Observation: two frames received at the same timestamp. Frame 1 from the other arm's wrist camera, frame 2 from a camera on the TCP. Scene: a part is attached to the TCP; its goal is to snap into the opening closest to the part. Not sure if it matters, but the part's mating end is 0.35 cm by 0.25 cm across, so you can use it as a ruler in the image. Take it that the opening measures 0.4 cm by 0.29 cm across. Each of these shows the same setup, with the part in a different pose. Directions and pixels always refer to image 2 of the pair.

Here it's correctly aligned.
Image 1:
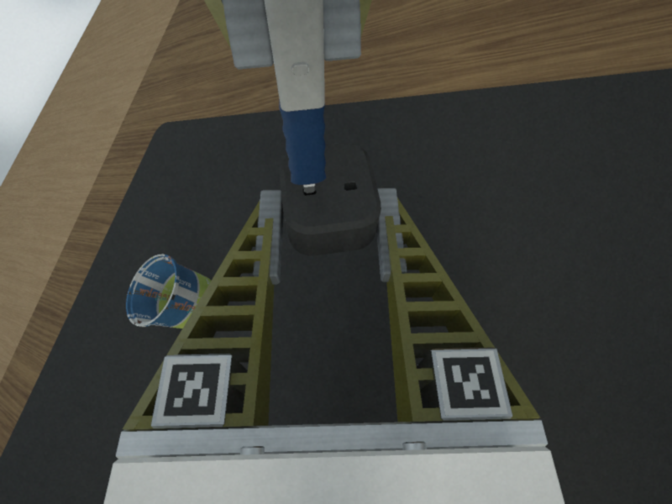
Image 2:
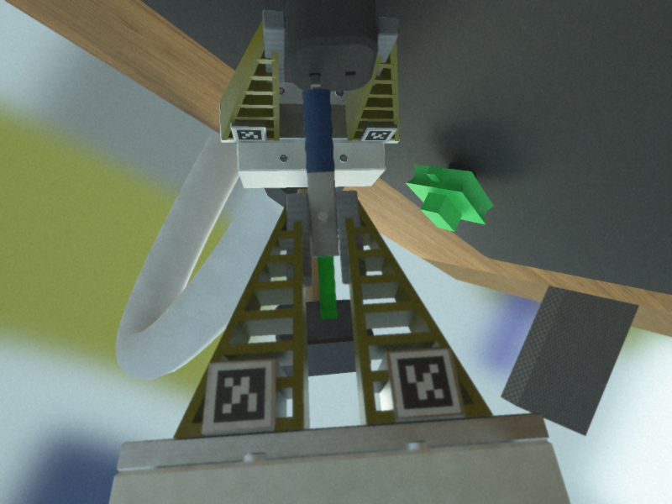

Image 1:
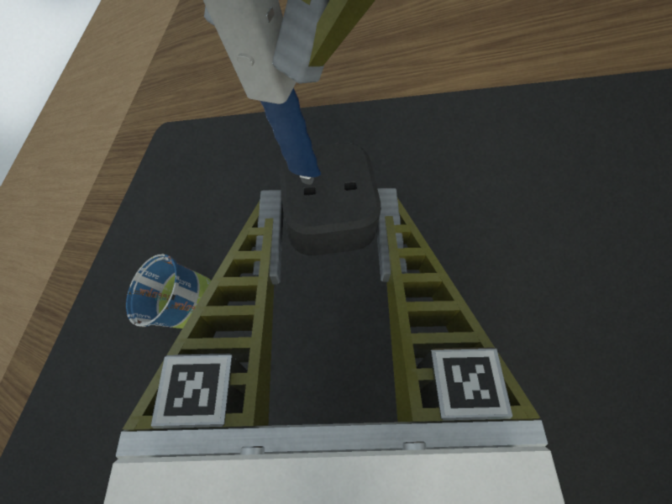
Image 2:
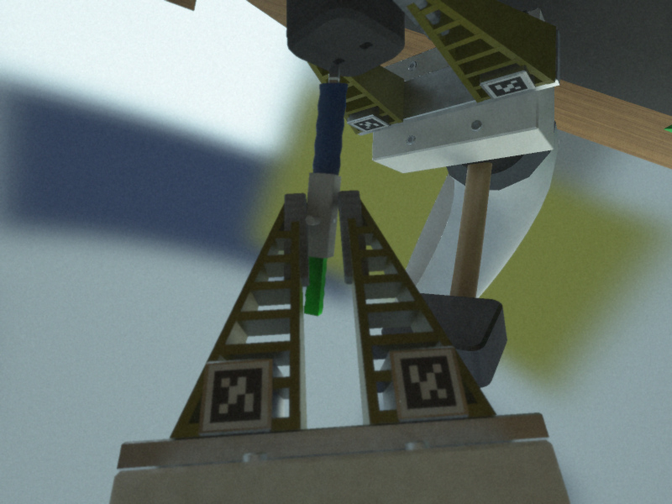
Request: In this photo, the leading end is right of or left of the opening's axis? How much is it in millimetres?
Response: left, 1.2 mm
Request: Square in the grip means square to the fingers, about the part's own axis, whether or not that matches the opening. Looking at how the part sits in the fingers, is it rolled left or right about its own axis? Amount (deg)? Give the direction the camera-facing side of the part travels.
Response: left, 20.7°
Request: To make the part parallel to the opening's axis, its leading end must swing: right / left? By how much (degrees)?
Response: left, 6.2°
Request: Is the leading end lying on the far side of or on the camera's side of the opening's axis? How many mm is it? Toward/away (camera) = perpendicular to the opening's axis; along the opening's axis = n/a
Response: camera's side, 1.2 mm
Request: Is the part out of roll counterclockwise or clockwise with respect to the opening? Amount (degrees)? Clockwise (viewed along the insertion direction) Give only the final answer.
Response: clockwise, 29.5°
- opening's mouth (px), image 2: [338, 61]

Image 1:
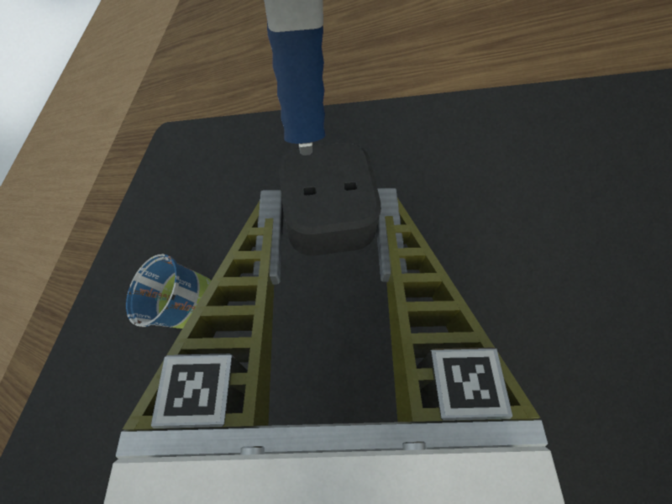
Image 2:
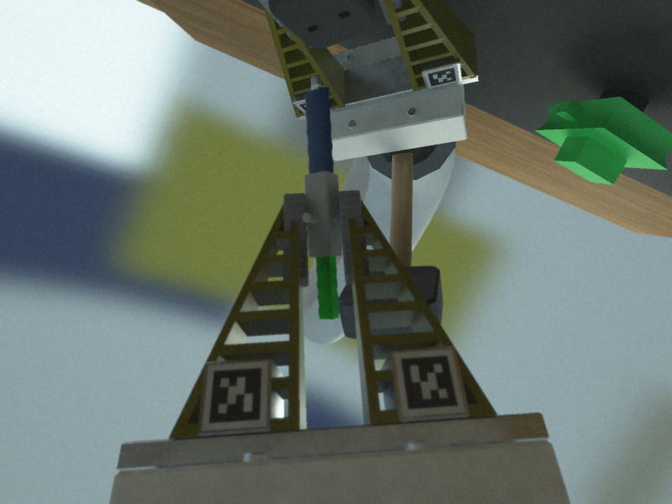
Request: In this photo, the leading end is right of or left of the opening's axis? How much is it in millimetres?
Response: 0.0 mm
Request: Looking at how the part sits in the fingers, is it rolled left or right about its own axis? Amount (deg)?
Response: left, 31.3°
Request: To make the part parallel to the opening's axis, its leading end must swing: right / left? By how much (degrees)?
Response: left, 0.1°
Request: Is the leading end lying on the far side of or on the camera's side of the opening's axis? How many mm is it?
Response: 0.0 mm
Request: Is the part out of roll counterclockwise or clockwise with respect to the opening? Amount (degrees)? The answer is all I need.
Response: 0.0°
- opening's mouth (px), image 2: [313, 28]

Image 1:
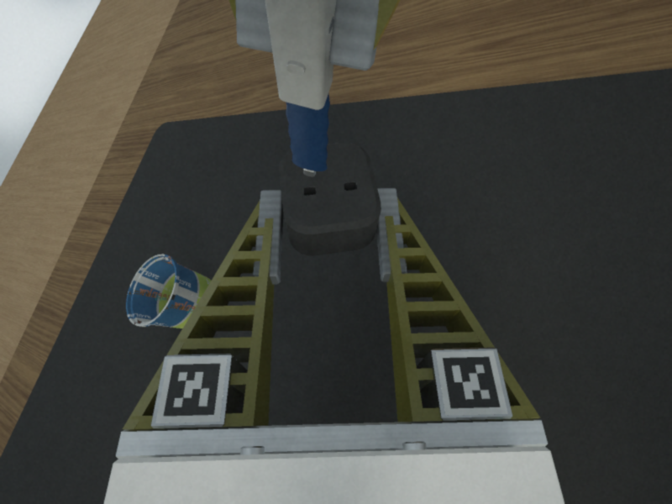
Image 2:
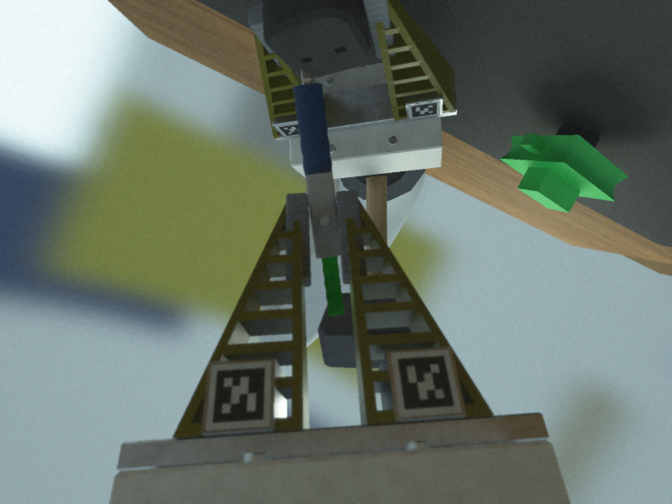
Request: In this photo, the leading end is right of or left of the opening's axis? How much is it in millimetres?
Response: left, 0.6 mm
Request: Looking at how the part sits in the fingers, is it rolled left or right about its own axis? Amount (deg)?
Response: right, 0.3°
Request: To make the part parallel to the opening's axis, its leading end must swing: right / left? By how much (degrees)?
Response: right, 4.1°
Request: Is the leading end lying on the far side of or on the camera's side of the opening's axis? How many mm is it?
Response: camera's side, 3.0 mm
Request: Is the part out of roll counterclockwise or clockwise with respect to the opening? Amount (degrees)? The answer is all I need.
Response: clockwise, 23.7°
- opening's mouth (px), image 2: [306, 60]

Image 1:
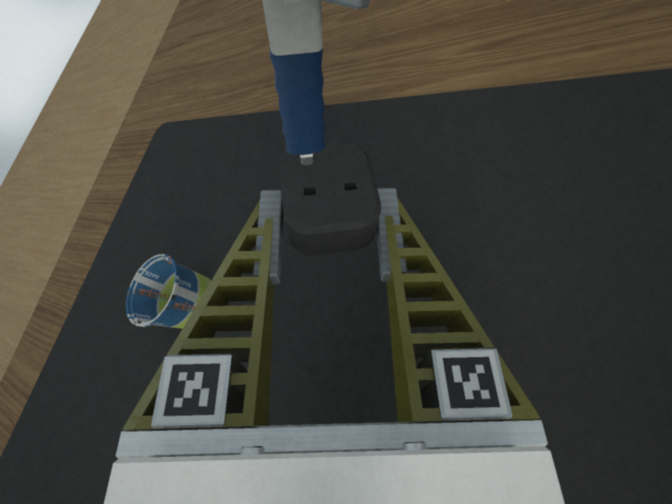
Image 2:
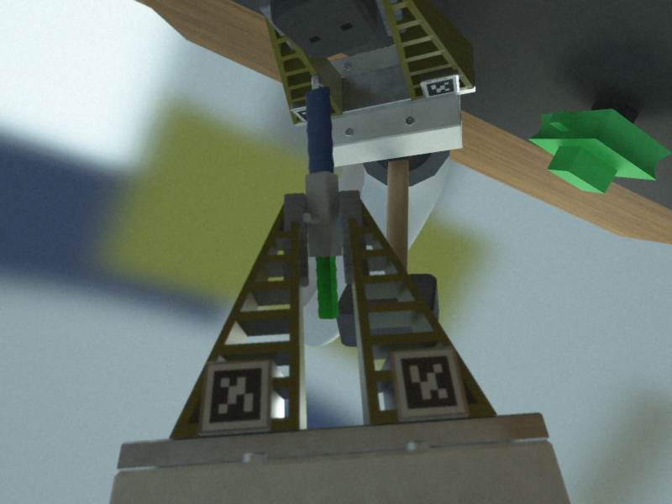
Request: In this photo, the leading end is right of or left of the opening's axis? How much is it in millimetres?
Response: left, 0.1 mm
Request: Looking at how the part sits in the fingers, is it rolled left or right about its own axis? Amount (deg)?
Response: left, 29.6°
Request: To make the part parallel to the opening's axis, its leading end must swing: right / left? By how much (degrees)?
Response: left, 0.3°
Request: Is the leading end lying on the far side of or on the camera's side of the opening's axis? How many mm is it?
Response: camera's side, 0.2 mm
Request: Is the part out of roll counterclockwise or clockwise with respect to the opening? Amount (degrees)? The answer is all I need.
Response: 0.0°
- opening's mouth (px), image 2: [314, 39]

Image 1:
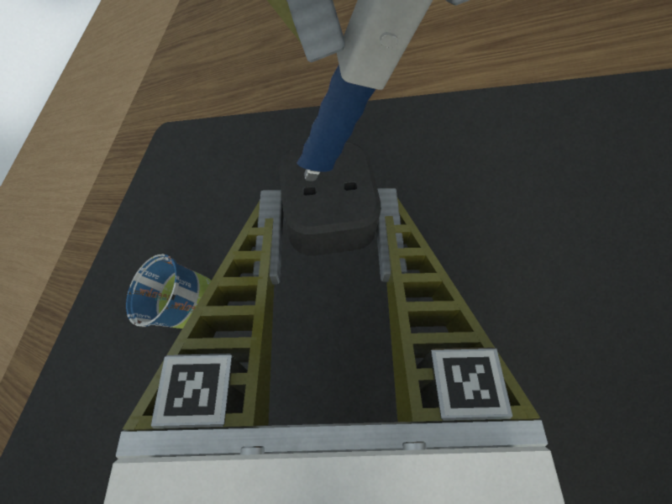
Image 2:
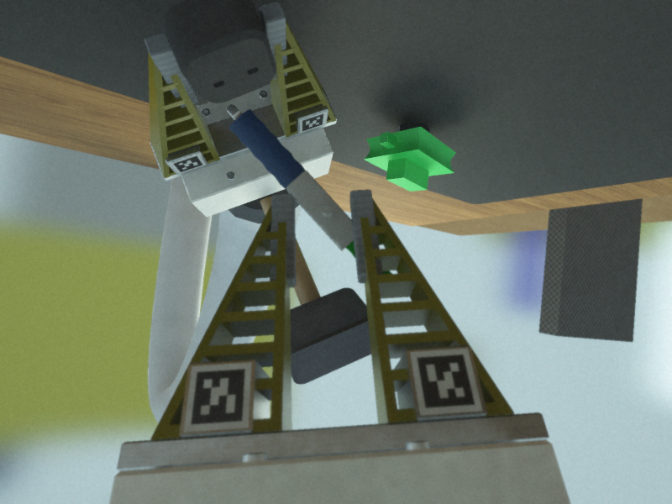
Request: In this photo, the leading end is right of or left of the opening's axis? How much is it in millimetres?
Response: right, 0.2 mm
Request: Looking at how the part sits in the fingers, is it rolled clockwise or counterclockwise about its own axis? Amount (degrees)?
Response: counterclockwise, 0.3°
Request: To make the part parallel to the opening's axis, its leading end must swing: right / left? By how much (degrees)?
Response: right, 19.9°
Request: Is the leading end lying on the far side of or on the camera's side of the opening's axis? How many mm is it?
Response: far side, 1.5 mm
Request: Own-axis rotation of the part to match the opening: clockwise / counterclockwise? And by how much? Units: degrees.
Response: counterclockwise, 1.1°
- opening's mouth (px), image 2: [219, 84]
